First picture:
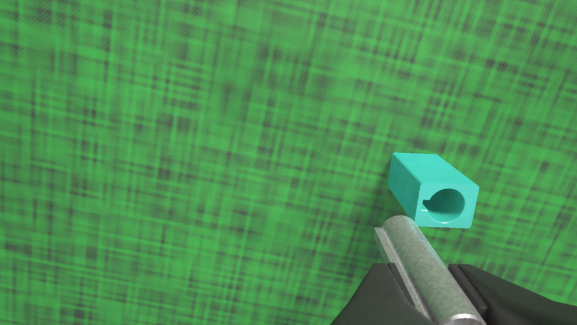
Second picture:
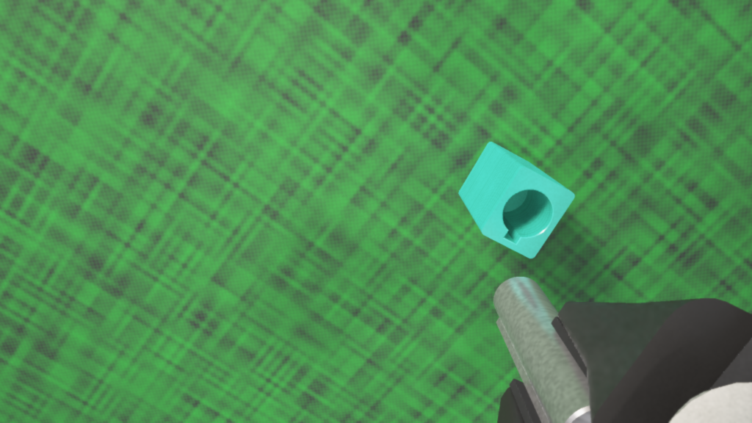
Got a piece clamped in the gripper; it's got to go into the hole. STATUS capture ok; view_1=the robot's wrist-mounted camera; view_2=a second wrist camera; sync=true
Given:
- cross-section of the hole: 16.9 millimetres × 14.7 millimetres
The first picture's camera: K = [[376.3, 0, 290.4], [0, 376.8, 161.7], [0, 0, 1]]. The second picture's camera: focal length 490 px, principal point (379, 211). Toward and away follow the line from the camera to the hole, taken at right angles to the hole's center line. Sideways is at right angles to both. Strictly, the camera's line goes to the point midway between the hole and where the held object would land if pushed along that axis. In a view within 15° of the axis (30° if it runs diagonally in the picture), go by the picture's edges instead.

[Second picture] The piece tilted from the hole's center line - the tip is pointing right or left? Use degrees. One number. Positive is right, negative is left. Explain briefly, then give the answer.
Tip at (517, 298)
30 mm back along its center line: (553, 360)
If it were straight, that would be at (553, 360)
The difference has a component of 0.0 px right
At about 4.38 px/mm, that's 0.0 / 4.38 = 0.0 mm
Its tail end leans asin(0.0 / 30) = 0° that way
Final answer: 0

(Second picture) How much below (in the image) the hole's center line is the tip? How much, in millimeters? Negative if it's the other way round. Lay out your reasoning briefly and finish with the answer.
Tip at (517, 298), hole at (527, 214)
Gap along the axis ≈ 10.3 mm
Pushed straight in, it lands at (508, 282)
Its miss has a component of 68.2 px down in the image
Scale that way ≈ 3.12 px/mm
Offset = 68.2 / 3.12 = 21.9 mm
Final answer: 21.9

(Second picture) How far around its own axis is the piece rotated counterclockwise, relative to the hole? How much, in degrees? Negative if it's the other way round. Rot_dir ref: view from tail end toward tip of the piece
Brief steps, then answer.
Across its tip, its midline runs from (503, 319) to (531, 276)
Matched to the hole, that would run from (503, 318) to (531, 276)
So it's rolled about 2° counterclockwise
Final answer: 2

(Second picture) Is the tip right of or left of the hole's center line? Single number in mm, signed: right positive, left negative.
-4.0
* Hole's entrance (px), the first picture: (446, 206)
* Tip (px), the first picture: (398, 231)
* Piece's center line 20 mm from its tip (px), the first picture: (415, 261)
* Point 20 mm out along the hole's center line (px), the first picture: (469, 230)
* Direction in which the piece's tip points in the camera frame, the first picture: [-0.01, -0.31, 0.95]
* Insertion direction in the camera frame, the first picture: [-0.01, -0.31, 0.95]
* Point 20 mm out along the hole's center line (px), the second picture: (551, 238)
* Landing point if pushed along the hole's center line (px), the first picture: (390, 219)
